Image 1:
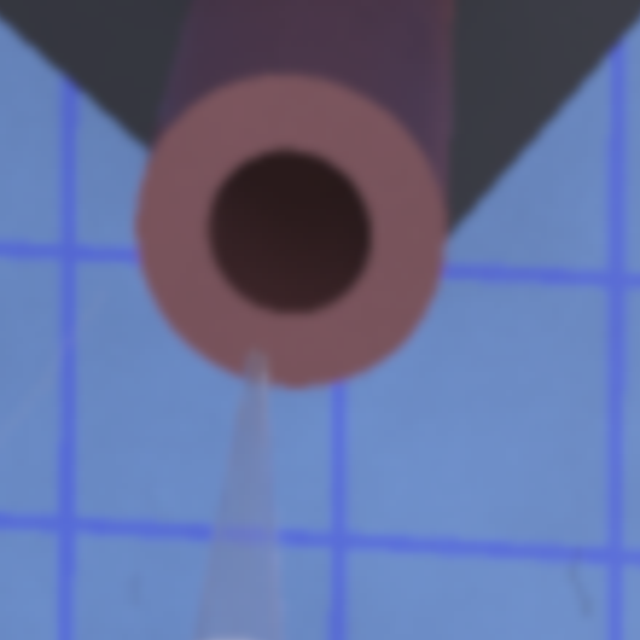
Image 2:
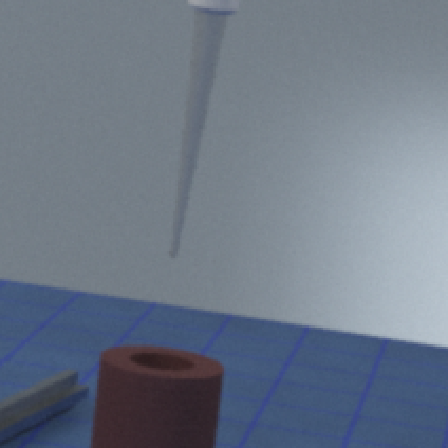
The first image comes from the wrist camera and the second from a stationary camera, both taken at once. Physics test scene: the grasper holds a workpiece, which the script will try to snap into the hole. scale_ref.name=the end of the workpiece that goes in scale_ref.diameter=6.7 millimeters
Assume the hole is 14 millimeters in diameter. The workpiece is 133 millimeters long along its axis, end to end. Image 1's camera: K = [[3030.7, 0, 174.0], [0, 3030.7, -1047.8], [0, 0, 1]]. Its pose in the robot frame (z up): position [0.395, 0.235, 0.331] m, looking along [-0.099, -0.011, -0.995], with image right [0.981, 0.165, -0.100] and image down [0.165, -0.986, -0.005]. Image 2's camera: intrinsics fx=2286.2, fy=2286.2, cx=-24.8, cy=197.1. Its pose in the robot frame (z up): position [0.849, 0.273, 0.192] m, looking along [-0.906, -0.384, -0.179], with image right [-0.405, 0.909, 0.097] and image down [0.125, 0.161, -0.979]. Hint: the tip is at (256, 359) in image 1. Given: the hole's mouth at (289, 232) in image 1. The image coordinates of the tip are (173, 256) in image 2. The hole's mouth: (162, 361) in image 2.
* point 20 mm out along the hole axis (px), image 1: (273, 338)
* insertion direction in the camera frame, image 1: [0.10, 0.01, 0.99]
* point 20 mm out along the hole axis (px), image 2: (172, 270)
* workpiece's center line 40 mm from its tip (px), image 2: (202, 71)
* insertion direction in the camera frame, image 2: [-0.10, 0.98, 0.18]
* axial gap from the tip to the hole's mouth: 22.8 mm
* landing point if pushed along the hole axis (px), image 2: (161, 360)
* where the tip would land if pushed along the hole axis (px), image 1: (276, 236)

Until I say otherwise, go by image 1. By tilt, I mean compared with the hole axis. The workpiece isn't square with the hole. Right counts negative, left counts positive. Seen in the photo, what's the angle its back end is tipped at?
-2°

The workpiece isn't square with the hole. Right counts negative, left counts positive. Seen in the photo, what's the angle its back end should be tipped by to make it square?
2°

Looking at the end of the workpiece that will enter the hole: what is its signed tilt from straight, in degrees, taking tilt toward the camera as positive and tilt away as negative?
-3°
